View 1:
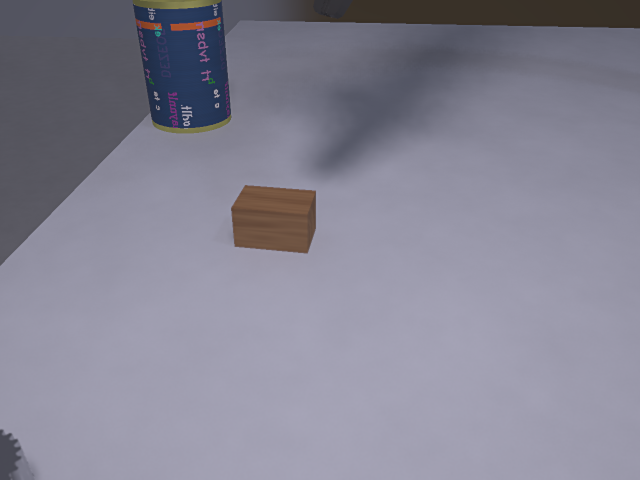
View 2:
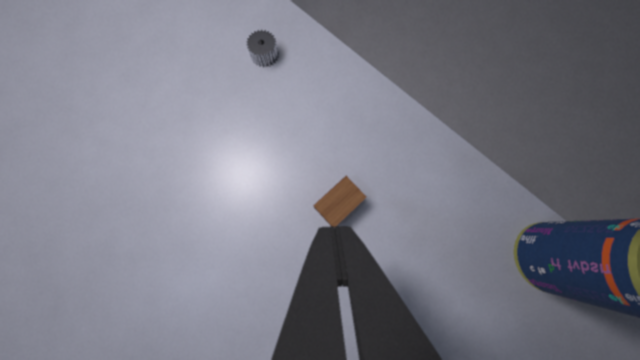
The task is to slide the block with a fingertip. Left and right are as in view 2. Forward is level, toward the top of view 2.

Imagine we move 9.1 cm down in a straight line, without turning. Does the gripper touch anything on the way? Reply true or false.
false
